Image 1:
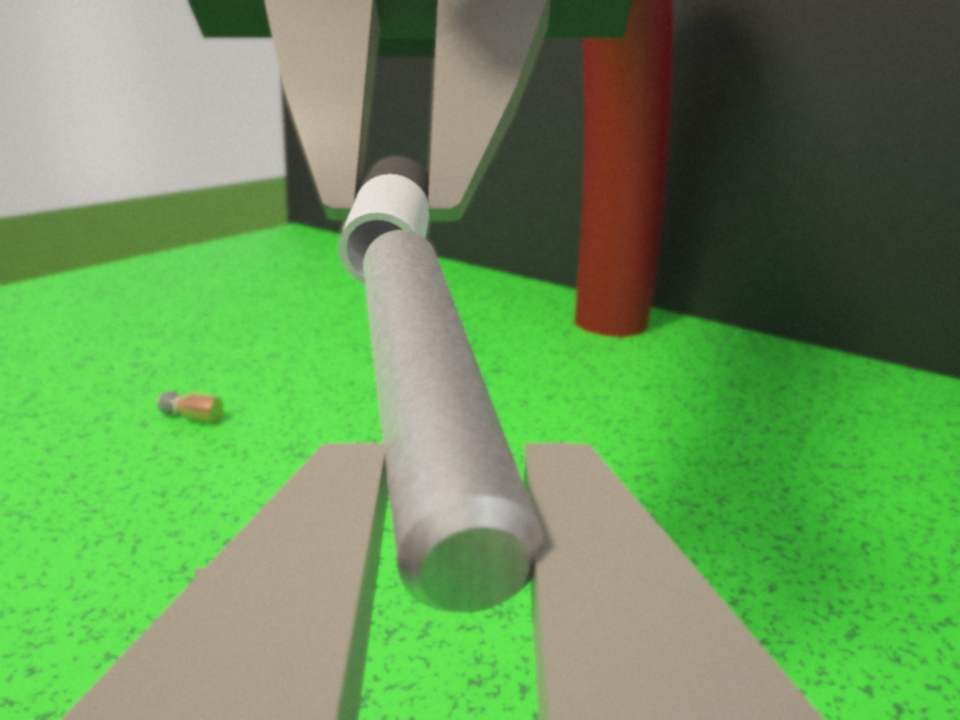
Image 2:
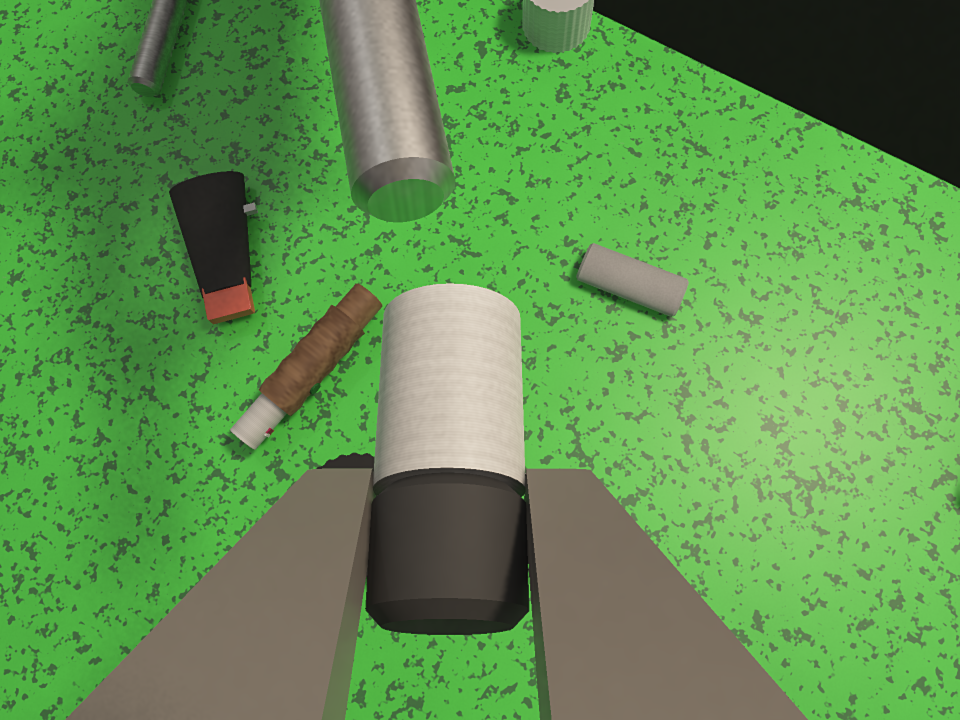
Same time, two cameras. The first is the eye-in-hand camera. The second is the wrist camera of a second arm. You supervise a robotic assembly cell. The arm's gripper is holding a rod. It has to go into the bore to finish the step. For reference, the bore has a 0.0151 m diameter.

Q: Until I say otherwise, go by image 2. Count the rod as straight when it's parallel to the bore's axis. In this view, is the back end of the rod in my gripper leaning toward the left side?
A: Yes
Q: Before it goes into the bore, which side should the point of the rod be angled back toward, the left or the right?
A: It should be angled back toward the left.
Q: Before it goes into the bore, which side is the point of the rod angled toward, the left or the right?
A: It's angled toward the right.
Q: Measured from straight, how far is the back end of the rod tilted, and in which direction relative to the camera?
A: 5.5°, toward the camera
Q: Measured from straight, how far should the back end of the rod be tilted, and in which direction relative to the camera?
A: 5.5°, away from the camera
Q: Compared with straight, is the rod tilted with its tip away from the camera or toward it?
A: It's tilted with its tip away from the camera.
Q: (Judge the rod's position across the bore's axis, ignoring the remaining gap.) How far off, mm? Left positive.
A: 6.8 mm
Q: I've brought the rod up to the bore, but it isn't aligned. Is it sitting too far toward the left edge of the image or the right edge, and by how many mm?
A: The left edge, 6.8 mm
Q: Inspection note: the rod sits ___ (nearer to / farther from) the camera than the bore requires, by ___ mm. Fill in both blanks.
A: Nearer to, 4.6 mm
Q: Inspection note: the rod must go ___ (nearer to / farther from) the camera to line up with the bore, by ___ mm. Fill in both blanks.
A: Farther from, 4.6 mm
